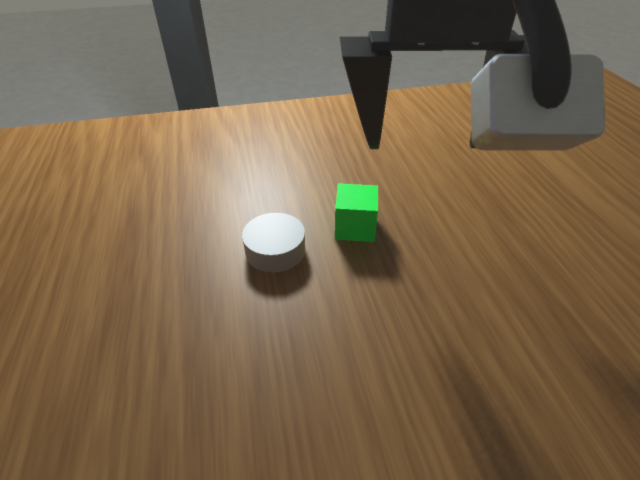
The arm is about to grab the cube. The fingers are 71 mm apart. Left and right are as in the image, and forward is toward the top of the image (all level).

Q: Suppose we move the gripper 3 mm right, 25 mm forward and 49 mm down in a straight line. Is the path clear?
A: Yes
